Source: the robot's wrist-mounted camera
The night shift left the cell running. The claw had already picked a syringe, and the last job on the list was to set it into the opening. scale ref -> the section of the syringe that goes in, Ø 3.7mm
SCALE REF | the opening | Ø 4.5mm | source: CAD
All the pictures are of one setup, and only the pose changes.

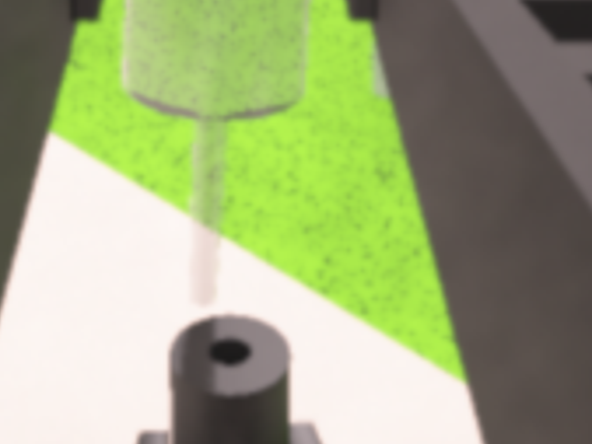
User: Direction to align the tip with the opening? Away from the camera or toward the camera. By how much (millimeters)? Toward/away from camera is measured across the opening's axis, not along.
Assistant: 8 mm toward
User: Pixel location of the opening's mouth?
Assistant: [230, 351]
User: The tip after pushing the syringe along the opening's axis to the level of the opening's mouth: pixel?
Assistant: [202, 301]

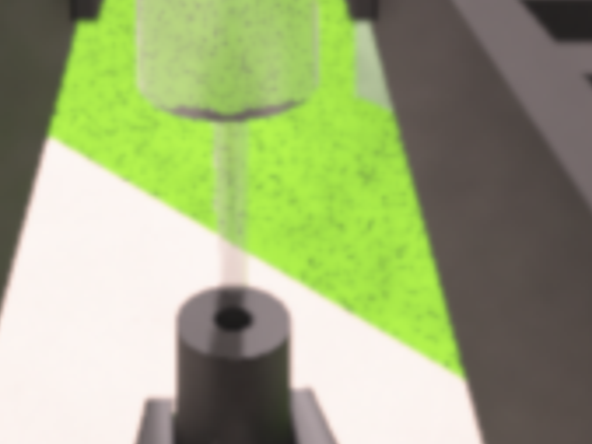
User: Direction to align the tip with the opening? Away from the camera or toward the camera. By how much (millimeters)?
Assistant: 6 mm toward
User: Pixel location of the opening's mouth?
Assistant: [233, 319]
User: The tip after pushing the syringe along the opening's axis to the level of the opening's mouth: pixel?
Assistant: [232, 285]

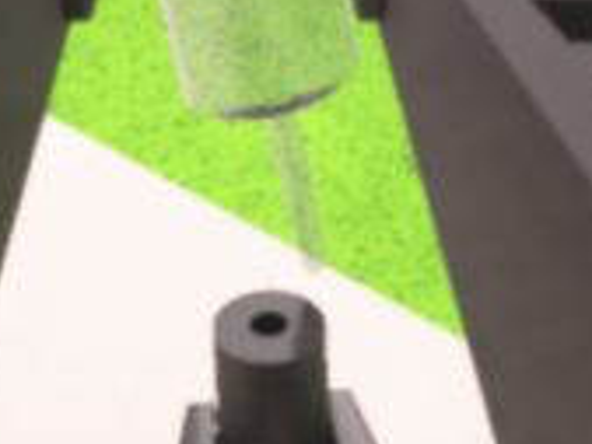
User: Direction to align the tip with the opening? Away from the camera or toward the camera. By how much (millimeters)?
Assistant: 6 mm toward
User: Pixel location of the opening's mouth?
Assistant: [268, 324]
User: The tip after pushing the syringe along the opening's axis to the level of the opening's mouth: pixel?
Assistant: [316, 287]

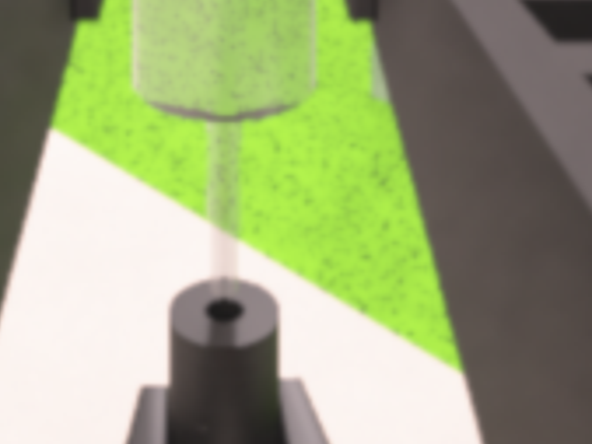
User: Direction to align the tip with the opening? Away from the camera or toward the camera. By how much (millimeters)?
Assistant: 0 mm
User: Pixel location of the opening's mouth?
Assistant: [224, 310]
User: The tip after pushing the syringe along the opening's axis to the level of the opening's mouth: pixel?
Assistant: [224, 310]

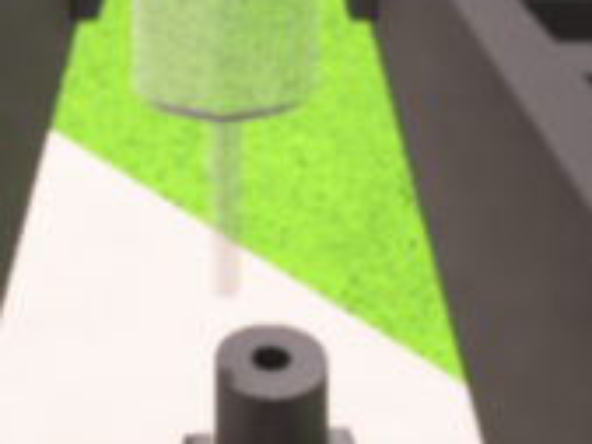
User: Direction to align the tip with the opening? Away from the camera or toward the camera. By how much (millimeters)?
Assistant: 3 mm toward
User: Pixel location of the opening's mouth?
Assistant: [271, 358]
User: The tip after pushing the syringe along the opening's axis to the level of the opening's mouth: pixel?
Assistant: [225, 340]

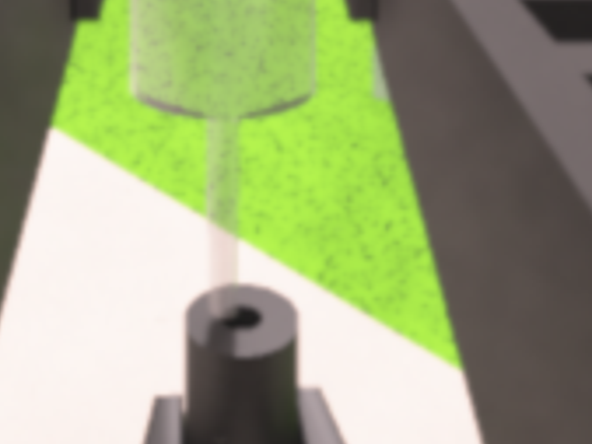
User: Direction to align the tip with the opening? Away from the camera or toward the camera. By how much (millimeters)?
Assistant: 0 mm
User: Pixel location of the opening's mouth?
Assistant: [241, 317]
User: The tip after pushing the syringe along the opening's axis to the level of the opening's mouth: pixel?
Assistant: [222, 319]
